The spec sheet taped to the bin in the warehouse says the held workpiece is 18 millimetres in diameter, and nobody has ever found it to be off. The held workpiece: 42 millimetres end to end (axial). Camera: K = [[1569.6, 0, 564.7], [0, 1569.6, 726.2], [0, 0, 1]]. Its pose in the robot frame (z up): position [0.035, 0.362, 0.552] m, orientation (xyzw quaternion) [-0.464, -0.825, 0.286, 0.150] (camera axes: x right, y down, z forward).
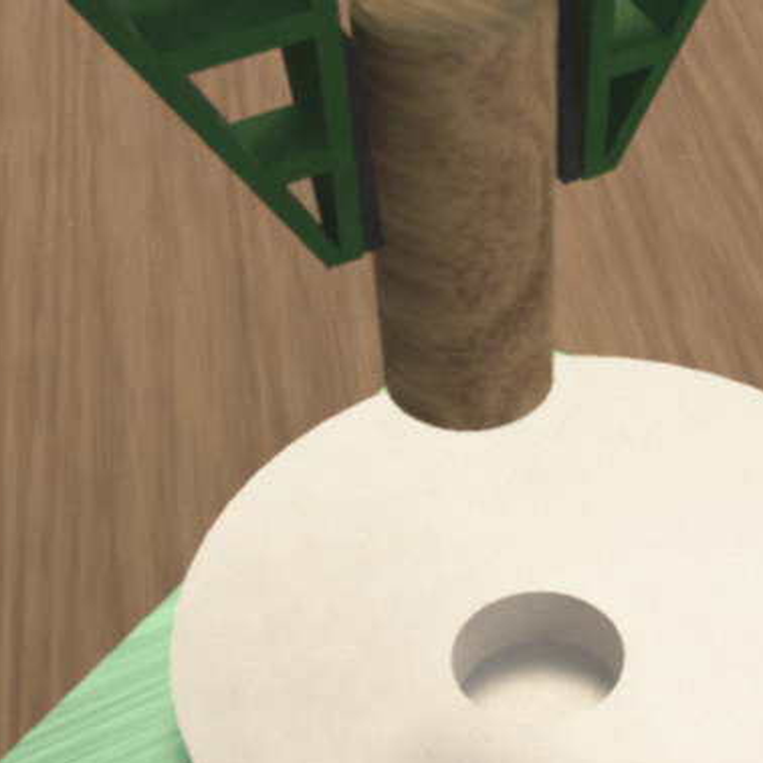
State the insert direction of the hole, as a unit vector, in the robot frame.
[0.00, 0.00, -1.00]

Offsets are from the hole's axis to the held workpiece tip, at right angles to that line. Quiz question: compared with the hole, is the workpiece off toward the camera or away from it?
Away from it

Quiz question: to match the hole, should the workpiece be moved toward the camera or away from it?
Toward it

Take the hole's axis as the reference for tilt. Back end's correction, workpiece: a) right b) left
b

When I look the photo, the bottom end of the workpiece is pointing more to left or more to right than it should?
left

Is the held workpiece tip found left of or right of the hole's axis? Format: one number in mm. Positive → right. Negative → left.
-5.8

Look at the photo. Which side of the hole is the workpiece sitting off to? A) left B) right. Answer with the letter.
A

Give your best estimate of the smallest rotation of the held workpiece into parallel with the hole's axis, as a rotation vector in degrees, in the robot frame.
[0, 2, 0]

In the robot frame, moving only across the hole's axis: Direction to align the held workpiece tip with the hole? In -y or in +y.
+y

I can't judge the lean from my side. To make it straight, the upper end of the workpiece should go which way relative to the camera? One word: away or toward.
toward

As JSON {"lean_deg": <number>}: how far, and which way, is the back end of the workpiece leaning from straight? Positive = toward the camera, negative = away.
{"lean_deg": -1.6}
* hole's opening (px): (537, 655)
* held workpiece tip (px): (469, 382)
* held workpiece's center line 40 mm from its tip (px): (453, 9)
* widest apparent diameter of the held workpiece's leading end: 153 px
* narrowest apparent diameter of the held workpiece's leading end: 96 px
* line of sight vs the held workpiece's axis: 51.9°
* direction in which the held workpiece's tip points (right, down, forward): [-0.01, 0.64, 0.77]
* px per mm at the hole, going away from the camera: 6.0

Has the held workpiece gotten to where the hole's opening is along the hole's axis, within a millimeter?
no
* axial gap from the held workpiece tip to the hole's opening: 42.1 mm
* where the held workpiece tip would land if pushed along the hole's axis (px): (491, 642)
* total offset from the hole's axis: 6.4 mm
